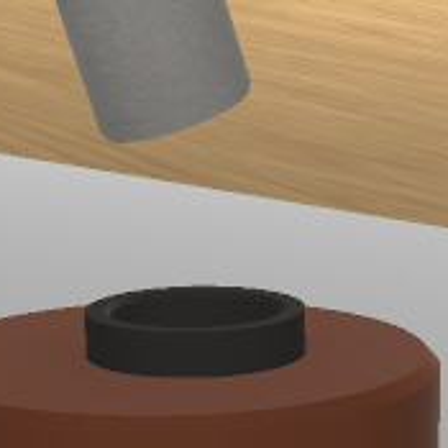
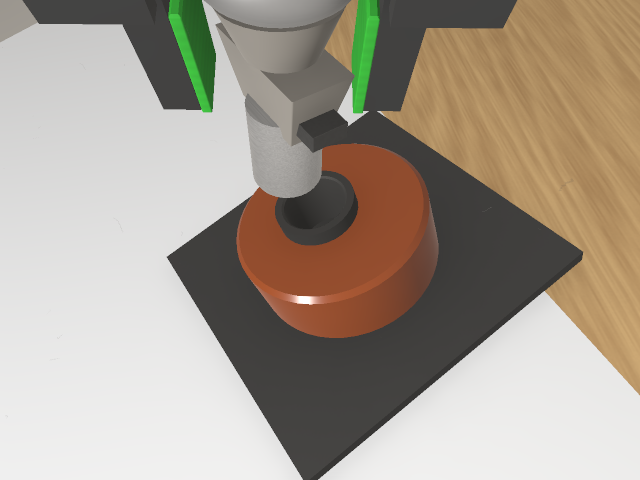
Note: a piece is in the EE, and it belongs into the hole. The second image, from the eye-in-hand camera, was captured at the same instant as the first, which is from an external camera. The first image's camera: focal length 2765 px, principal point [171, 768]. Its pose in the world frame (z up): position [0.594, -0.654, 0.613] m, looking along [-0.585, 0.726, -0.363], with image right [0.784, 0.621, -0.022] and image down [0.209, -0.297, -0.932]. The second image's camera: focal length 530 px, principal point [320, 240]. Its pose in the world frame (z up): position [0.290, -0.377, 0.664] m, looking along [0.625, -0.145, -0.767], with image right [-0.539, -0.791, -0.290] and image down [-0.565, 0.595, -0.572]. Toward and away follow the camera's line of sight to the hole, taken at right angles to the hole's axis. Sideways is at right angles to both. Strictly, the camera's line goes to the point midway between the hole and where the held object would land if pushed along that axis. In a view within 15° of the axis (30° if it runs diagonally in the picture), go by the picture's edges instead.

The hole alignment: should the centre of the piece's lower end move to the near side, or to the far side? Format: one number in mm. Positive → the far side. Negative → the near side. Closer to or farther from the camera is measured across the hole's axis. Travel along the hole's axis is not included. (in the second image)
+6.6
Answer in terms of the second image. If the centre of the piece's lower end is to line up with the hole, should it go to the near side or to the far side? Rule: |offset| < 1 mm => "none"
Far side
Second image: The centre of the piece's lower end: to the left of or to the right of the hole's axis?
Left
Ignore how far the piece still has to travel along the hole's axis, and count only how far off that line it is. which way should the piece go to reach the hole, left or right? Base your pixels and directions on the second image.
right
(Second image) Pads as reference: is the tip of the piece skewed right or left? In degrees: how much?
0°
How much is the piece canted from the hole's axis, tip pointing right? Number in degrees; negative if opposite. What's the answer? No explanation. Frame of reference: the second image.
-17
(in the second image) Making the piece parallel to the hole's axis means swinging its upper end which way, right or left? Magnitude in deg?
17° left
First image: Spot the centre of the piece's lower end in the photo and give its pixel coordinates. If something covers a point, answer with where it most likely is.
[177, 112]
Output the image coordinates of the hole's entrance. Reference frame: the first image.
[194, 308]
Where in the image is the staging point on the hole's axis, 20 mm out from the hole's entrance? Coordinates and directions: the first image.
[191, 132]
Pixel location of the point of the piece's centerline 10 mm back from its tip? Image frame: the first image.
[149, 29]
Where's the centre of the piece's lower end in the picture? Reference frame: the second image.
[287, 173]
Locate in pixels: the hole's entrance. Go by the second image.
[313, 201]
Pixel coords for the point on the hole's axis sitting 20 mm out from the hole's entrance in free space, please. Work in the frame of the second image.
[292, 156]
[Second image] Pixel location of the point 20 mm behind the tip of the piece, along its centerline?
[284, 114]
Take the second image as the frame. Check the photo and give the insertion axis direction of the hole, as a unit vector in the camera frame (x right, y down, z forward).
[0.29, 0.57, 0.77]
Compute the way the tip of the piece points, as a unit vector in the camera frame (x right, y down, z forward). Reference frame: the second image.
[-0.02, 0.60, 0.80]
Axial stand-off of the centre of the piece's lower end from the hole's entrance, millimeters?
21.1 mm
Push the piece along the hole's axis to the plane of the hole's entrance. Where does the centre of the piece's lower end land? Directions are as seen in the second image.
[311, 220]
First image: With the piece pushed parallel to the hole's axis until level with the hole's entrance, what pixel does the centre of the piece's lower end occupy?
[181, 295]
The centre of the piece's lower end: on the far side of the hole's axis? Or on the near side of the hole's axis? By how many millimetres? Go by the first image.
7.2 mm to the far side
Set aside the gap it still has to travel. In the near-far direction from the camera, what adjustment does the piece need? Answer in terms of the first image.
Move it nearer the camera.
